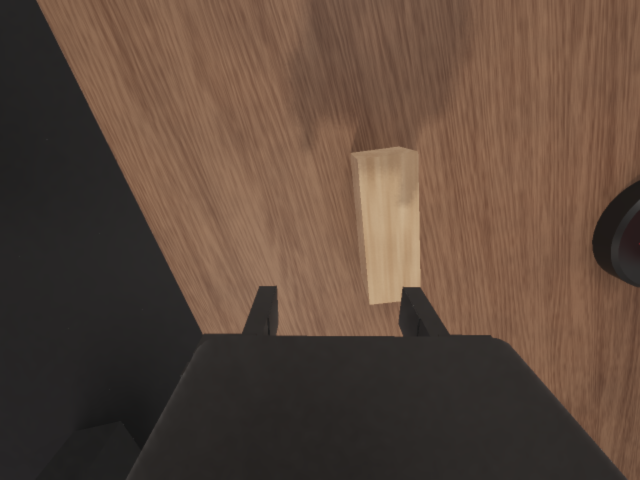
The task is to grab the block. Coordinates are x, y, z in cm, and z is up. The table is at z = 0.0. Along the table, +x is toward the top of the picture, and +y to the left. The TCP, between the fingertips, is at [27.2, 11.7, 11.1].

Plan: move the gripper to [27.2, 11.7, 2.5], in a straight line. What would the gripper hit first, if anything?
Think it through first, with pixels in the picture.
Path of the gripper's tip: [339, 305] to [331, 239]
Height above the table: 11.1 cm to 2.5 cm
After 6.7 cm, a finger hits the block at [376, 236].
Answer: The block

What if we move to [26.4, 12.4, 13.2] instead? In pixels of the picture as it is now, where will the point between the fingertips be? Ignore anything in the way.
[324, 350]

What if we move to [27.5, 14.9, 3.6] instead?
[285, 241]

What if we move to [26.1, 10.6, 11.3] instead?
[362, 328]

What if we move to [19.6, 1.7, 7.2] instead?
[483, 371]

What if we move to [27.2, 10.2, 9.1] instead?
[364, 283]

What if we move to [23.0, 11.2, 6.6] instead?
[340, 323]

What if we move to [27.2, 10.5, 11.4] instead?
[364, 309]

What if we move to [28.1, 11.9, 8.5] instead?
[331, 263]
